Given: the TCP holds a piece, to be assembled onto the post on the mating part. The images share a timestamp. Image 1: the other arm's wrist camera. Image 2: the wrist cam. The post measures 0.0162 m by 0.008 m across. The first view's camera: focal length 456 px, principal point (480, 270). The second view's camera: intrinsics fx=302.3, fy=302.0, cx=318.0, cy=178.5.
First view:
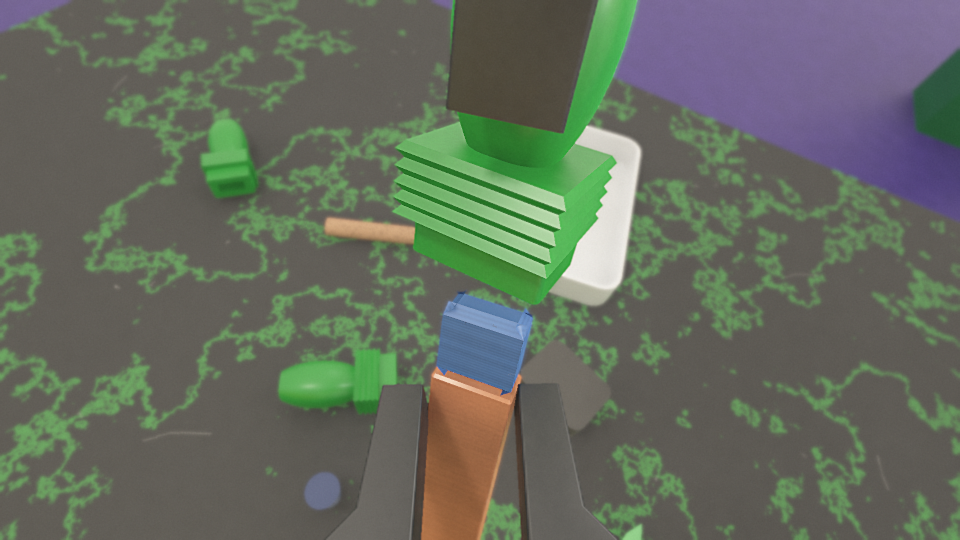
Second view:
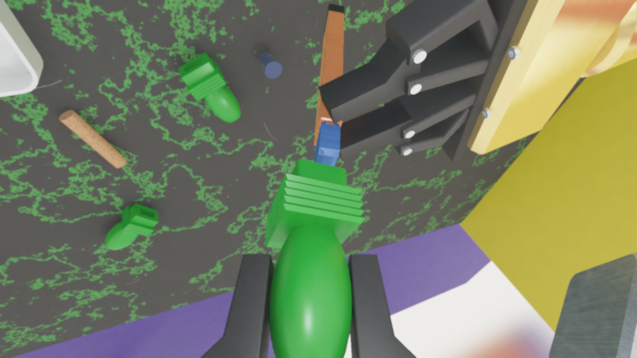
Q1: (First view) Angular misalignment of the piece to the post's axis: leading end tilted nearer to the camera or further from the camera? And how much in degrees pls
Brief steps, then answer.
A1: If it were straight, the piece would be seen about 62° from end-on
It's seen about 58° from end-on
Its tail end leans 62 - 58 = 4° nearer to the camera, so its leading end points further from the camera
Answer: further, 4 degrees
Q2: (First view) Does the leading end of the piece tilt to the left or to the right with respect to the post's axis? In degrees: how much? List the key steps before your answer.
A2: Leading end at (493, 257)
20 mm back along its center line: (513, 158)
If it were straight, that would be at (511, 155)
The difference has a component of 1.9 px to the right
At about 5.88 px/mm, that's 1.9 / 5.88 = 0.3 mm
Its tail end leans asin(0.3 / 20) = 1° that way, so its leading end points to the left
Answer: left, 1 degree
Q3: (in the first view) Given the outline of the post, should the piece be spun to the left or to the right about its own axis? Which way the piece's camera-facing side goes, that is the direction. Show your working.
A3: Across its leading end, its midline runs from (437, 232) to (555, 284)
Matched to the post, that would run from (431, 237) to (559, 278)
So it's rolled about 10° to the left
Answer: right
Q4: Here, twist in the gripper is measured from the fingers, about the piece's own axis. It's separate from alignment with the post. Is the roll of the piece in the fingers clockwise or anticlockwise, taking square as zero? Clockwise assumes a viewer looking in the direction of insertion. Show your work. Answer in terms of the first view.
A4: Across its leading end, its midline runs from (437, 232) to (555, 284)
Square in the fingers, that would run from (427, 241) to (560, 272)
So it's rolled about 19° clockwise
Answer: clockwise
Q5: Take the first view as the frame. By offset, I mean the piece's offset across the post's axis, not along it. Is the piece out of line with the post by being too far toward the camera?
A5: No
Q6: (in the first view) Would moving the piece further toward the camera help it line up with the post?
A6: Yes
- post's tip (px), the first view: (490, 307)
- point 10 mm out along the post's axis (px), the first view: (498, 262)
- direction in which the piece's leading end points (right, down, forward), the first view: [-0.15, 0.82, 0.55]
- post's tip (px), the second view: (325, 165)
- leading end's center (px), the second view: (311, 184)
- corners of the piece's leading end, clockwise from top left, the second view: (298, 157), (347, 168), (321, 206), (280, 198)
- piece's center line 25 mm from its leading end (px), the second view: (310, 244)
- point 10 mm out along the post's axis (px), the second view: (324, 186)
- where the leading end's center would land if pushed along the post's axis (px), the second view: (312, 167)
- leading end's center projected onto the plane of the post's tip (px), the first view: (487, 292)
